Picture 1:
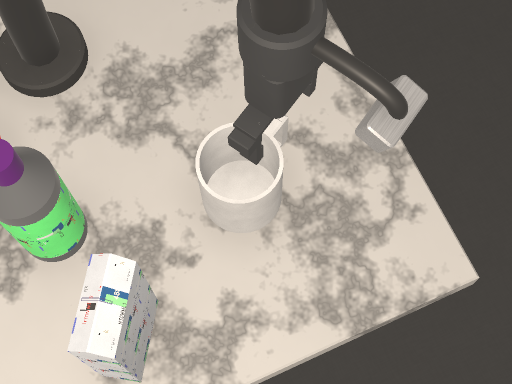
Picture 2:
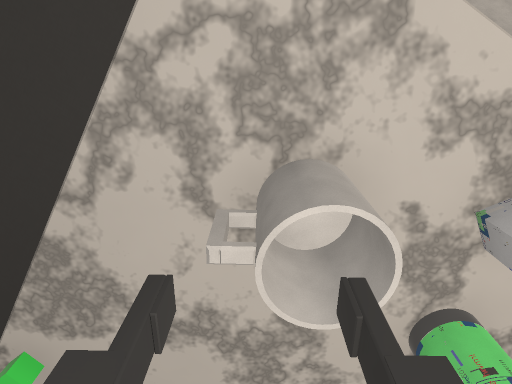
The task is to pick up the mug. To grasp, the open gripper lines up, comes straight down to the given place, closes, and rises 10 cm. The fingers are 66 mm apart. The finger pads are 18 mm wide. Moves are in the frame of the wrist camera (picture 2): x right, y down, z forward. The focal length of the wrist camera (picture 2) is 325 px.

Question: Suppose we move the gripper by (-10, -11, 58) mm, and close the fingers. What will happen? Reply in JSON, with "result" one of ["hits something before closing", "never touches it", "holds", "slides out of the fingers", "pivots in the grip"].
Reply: {"result": "holds"}

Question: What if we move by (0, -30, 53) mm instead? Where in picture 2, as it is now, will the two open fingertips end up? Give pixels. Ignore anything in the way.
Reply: (198, 211) and (314, 212)
